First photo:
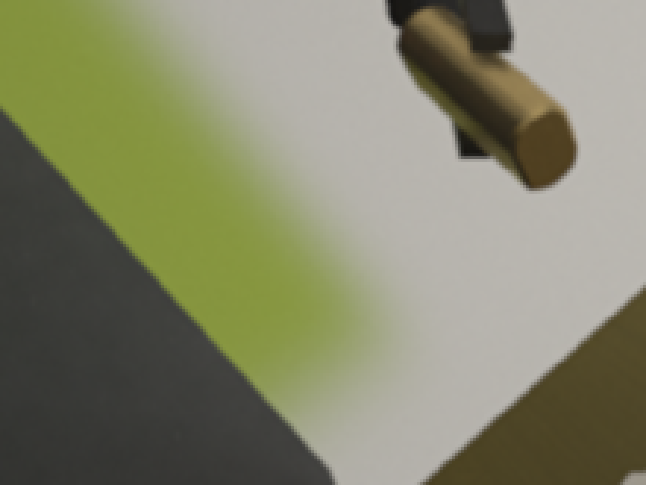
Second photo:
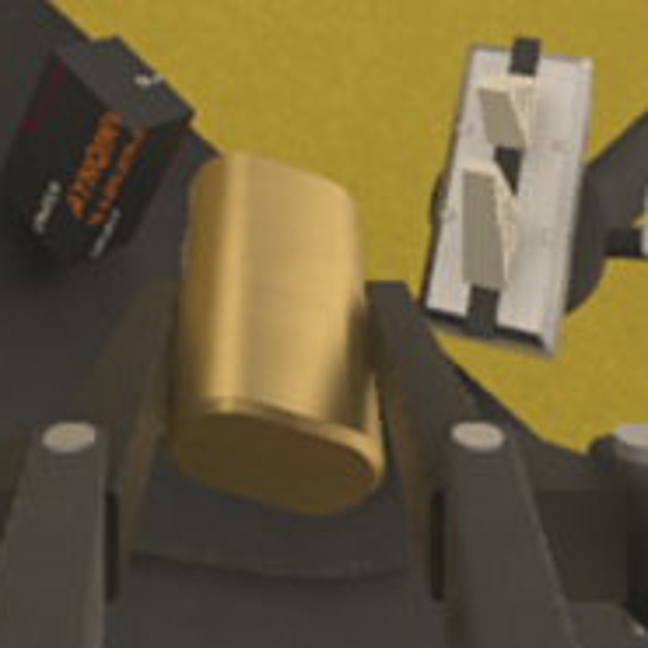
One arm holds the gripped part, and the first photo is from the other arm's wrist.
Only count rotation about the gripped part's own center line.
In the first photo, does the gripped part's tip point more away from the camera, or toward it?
Toward

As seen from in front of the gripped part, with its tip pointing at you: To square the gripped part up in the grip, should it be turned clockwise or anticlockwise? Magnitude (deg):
Clockwise, 24.7°
